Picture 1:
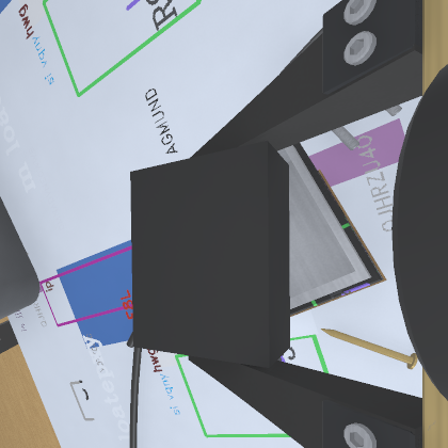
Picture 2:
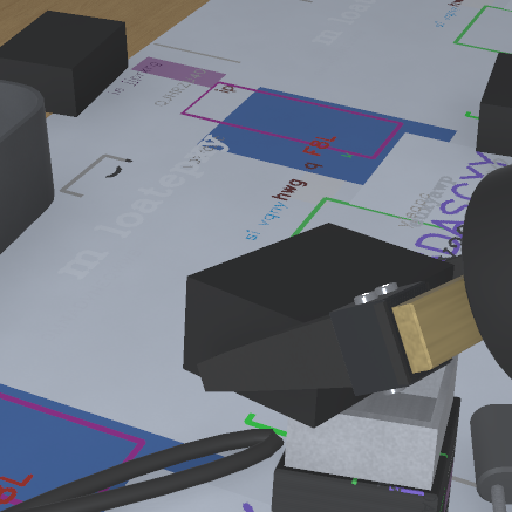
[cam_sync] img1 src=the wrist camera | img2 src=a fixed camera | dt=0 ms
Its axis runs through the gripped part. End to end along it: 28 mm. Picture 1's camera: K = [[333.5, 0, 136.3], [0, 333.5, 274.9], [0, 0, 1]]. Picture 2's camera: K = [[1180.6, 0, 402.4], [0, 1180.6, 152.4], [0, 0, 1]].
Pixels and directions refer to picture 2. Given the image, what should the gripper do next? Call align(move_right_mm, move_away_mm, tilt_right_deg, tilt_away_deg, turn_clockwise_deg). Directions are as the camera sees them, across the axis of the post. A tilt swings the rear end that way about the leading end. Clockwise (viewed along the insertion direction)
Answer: align(18.1, -1.0, 0, 2, -26)
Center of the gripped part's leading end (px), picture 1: [224, 258]
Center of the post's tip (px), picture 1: [267, 231]
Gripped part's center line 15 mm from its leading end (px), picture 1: [208, 258]
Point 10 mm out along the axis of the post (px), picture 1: [258, 228]
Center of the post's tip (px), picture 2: [380, 373]
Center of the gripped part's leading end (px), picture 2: [318, 360]
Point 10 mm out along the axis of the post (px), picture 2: [383, 341]
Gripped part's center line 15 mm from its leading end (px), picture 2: [322, 312]
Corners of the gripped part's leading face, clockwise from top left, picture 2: [182, 369], [322, 304], [444, 351], [314, 429]
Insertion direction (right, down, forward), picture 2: [-0.09, 0.96, 0.25]
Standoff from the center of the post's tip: 2.1 mm
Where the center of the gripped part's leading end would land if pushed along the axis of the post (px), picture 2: [318, 366]
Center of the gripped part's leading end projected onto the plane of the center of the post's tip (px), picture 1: [226, 259]

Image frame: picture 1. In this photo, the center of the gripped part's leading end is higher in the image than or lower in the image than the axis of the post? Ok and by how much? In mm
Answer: Lower, 13.2 mm
